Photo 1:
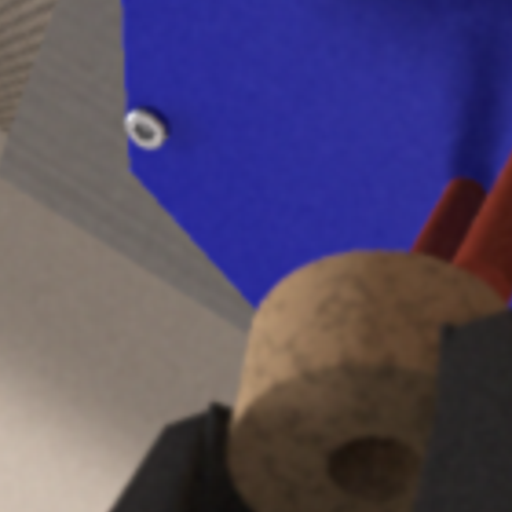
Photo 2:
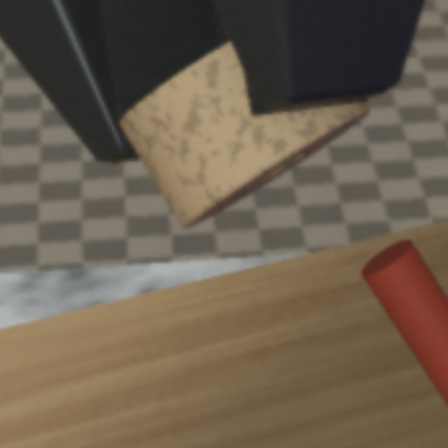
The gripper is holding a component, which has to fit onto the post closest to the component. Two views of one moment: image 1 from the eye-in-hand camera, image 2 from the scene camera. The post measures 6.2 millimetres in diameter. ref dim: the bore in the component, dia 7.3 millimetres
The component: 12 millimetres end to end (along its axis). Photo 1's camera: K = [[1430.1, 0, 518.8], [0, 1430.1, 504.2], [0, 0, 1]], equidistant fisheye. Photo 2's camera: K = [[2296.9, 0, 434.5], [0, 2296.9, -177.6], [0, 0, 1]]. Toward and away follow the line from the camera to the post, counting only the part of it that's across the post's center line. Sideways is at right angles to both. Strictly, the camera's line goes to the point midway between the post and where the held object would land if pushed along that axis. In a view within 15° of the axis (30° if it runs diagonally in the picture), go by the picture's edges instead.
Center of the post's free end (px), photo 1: (478,288)
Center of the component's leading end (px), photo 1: (387,353)
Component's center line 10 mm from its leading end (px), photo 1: (378,446)
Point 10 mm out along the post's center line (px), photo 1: (441,362)
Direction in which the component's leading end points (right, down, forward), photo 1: [0.01, -0.77, 0.64]
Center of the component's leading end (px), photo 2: (278,169)
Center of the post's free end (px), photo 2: (386,257)
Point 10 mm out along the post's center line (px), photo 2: (333,177)
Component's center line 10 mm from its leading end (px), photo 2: (226,85)
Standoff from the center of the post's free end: 15 mm
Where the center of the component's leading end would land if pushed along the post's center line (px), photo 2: (356,288)
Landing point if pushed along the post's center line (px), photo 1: (446,244)
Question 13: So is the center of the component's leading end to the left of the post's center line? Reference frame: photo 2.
Yes
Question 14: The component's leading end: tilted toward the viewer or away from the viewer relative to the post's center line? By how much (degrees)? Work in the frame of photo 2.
Toward, 16°
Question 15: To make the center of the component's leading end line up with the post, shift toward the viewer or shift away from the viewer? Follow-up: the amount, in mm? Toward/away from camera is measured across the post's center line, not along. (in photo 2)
Away, 3 mm
